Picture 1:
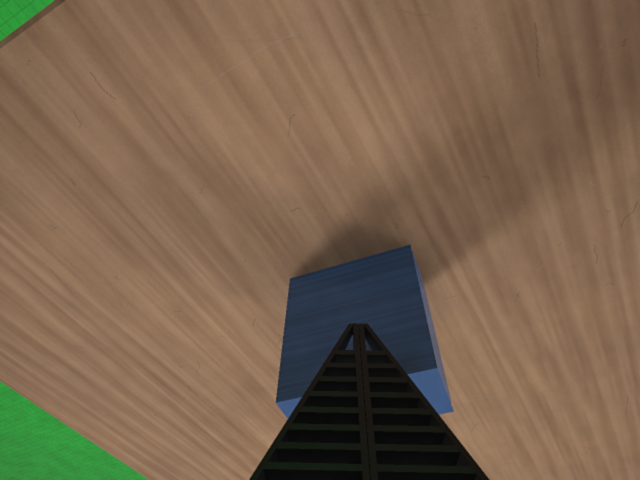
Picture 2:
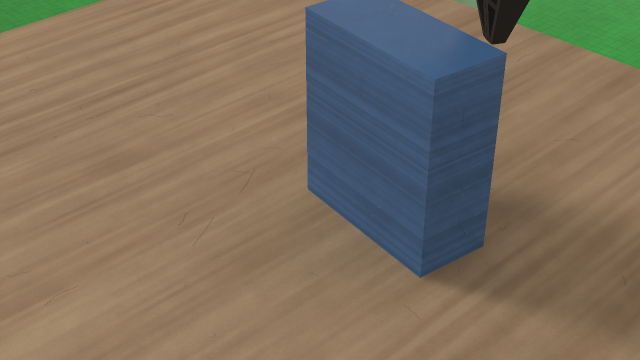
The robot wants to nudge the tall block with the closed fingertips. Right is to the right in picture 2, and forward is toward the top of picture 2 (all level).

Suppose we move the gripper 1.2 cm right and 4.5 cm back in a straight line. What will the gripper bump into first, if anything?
Nothing
